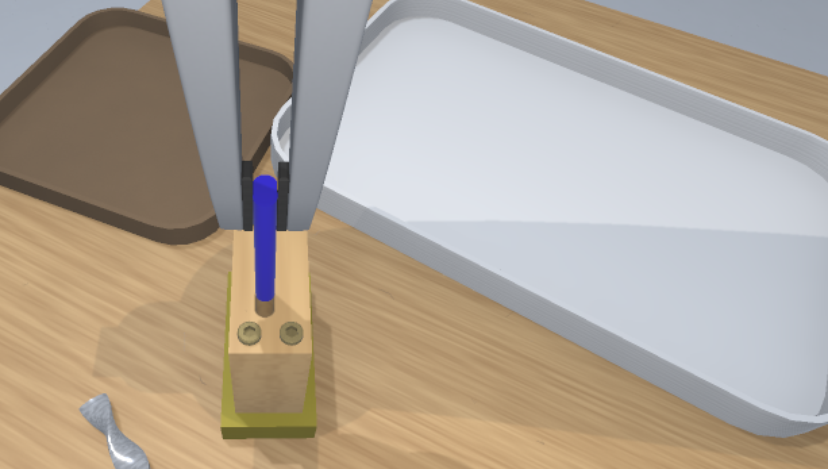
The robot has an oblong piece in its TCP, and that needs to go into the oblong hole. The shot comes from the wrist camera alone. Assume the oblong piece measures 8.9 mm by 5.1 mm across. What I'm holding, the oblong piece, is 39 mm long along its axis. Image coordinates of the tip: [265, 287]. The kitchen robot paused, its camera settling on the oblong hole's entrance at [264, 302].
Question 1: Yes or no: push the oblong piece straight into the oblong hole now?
Yes. It's lined up and straight, so slide it straight in.
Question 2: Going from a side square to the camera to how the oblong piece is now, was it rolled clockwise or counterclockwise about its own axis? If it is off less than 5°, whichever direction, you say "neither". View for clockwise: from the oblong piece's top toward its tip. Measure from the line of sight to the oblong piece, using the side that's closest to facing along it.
neither
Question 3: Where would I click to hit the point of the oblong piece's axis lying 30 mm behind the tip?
[265, 217]
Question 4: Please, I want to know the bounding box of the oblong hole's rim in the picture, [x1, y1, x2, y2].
[255, 288, 274, 316]
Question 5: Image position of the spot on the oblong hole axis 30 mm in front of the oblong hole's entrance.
[265, 238]
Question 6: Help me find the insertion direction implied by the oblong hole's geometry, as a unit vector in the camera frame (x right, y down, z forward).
[-0.06, 0.54, 0.84]
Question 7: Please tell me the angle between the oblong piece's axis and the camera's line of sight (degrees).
32°
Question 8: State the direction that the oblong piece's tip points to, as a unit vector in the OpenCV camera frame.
[-0.05, 0.54, 0.84]
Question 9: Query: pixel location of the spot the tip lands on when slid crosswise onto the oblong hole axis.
[264, 287]
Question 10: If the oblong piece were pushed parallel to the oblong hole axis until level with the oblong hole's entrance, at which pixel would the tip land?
[265, 301]
